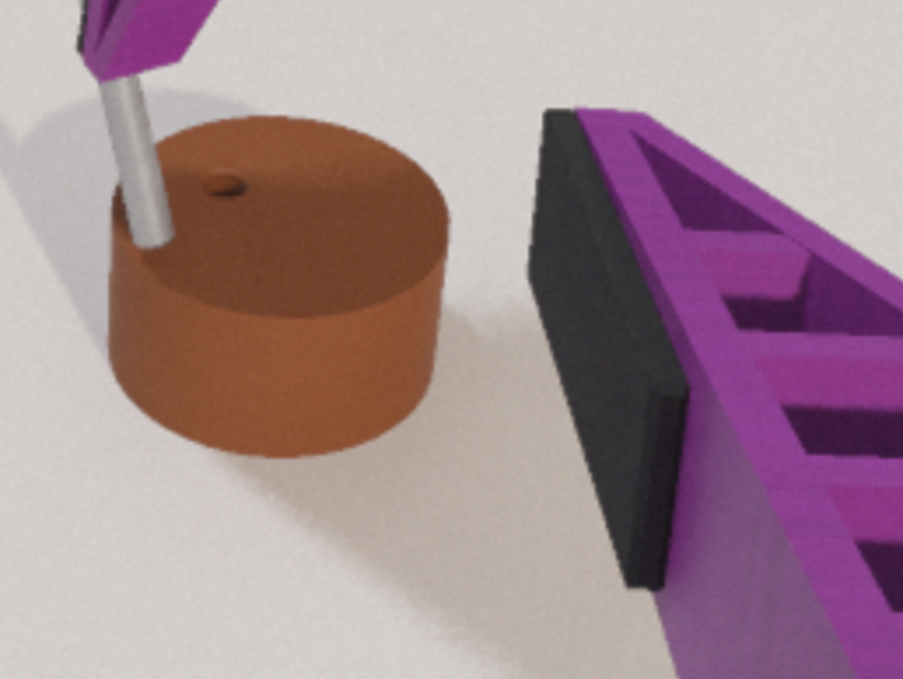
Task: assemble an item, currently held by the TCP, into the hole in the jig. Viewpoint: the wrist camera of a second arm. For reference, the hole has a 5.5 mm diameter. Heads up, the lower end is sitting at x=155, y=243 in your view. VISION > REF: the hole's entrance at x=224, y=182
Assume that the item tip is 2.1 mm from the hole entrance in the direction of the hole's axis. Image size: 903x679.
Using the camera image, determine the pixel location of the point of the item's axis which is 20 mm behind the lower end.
x=121, y=90
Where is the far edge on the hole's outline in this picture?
x=225, y=170
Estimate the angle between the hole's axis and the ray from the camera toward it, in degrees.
54°
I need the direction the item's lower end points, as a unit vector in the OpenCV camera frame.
[0.19, 0.92, 0.36]
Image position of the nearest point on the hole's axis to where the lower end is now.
x=225, y=169
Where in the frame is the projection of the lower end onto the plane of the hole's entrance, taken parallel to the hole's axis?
x=155, y=256
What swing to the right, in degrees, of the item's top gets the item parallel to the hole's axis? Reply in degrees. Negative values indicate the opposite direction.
14
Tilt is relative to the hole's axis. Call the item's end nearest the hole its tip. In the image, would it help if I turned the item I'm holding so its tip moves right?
No
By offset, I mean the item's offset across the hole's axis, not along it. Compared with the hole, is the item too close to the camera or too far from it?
Too close
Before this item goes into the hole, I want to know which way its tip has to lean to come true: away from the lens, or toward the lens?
Away from the lens
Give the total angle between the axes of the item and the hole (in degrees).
20°
